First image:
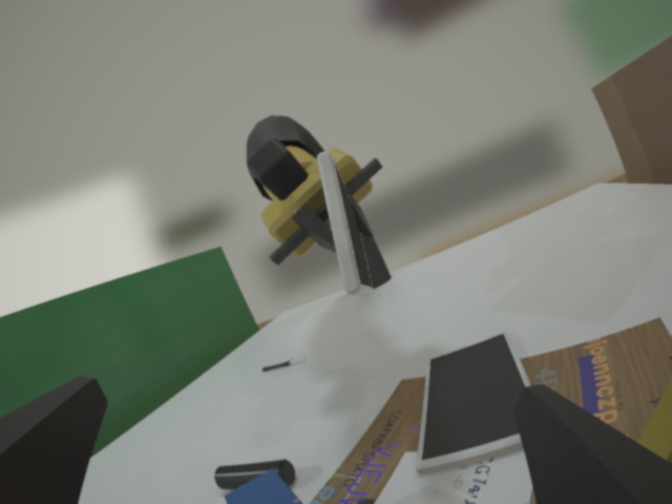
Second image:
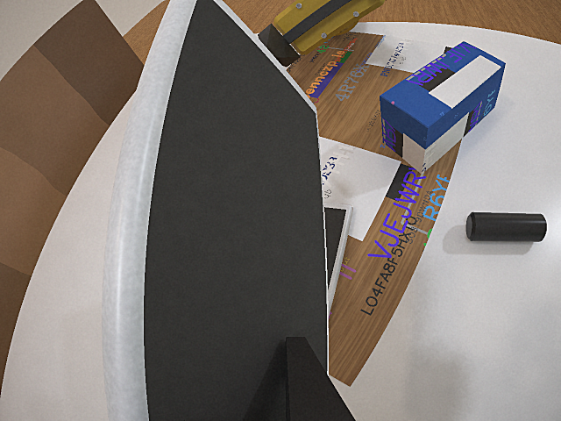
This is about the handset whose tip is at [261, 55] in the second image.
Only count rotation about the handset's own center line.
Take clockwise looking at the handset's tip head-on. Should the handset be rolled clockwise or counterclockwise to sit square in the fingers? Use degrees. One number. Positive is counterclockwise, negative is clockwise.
31
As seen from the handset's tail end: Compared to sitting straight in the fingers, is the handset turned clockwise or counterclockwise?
Counterclockwise
